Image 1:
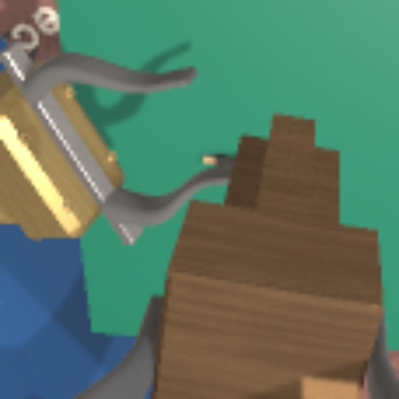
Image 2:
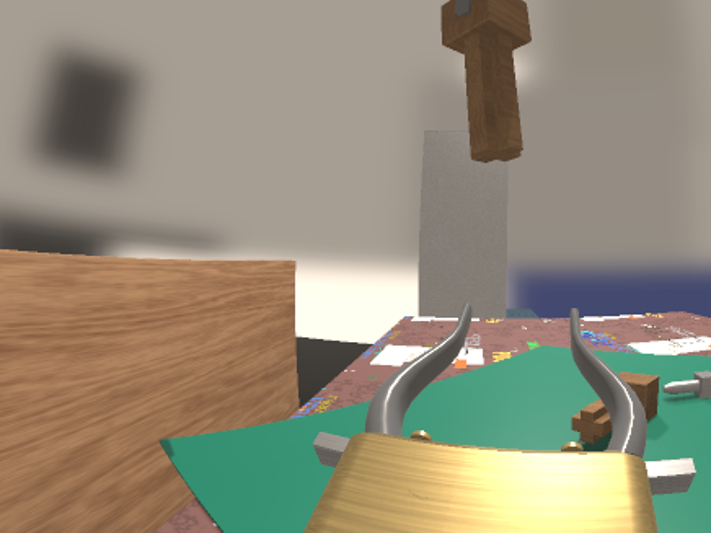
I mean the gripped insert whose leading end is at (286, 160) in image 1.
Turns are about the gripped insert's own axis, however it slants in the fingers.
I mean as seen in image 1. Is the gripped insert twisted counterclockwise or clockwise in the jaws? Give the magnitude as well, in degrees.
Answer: Clockwise, 8°

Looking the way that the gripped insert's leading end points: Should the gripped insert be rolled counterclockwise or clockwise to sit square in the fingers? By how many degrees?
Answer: Counterclockwise, 8°

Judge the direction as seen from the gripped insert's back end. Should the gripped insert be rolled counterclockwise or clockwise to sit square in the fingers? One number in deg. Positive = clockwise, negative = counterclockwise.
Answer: -8
